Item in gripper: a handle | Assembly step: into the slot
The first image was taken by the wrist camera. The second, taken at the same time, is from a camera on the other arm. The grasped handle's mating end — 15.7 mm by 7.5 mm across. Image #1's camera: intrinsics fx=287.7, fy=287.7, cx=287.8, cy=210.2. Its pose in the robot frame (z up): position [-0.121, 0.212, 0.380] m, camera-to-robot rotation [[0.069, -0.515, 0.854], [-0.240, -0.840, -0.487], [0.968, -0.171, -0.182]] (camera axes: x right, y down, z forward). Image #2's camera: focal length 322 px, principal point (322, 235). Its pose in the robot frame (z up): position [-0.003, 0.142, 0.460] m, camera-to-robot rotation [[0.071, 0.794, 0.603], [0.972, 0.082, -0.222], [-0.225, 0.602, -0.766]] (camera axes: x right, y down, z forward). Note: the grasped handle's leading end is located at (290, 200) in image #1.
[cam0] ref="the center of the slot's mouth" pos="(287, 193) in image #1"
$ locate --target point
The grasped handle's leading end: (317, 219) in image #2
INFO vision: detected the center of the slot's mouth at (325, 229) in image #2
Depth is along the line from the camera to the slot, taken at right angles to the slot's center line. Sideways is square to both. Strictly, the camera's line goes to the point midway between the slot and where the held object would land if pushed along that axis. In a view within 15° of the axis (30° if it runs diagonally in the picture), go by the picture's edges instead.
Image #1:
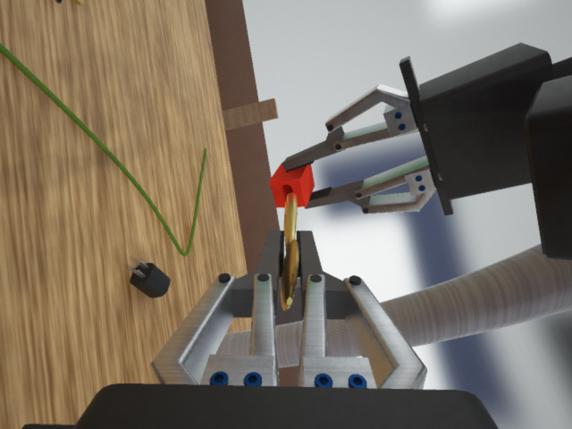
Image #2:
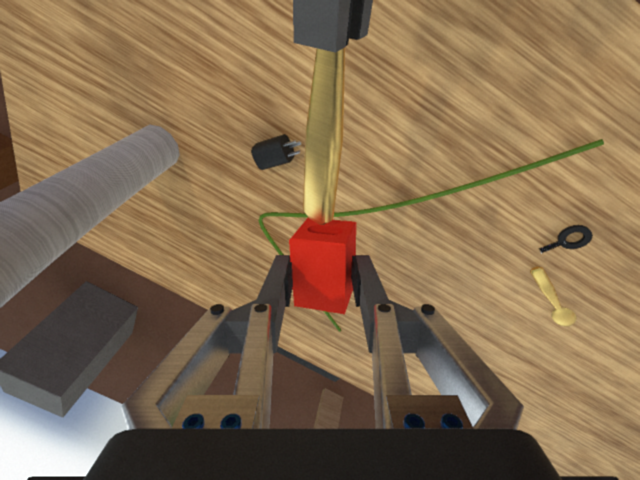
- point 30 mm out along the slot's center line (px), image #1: (277, 213)
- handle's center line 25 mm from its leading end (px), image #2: (321, 173)
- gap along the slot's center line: 6.9 mm
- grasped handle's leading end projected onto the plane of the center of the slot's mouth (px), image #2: (317, 232)
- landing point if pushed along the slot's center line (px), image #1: (292, 196)
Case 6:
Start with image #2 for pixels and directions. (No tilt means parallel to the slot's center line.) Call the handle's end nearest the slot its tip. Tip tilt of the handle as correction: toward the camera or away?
As correction, the tip should be tilted 19° toward the camera.
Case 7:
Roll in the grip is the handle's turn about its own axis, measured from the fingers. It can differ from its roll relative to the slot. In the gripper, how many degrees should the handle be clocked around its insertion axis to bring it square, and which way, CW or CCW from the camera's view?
12° CCW
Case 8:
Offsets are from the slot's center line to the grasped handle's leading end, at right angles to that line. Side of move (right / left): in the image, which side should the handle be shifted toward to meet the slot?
Right
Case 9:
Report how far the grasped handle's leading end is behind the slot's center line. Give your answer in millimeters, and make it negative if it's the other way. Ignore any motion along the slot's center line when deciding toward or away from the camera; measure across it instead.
-2.9
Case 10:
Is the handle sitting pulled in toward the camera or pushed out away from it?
Pulled in toward the camera, 2.9 mm.
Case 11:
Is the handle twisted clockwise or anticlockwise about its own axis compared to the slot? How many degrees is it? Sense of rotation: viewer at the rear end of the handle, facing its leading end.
clockwise, 23 degrees
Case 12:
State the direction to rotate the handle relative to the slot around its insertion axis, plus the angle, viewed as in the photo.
counterclockwise, 23°
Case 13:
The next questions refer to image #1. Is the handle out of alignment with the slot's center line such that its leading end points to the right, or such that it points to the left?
left
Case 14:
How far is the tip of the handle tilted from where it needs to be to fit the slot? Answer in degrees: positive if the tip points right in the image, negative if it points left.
-8°
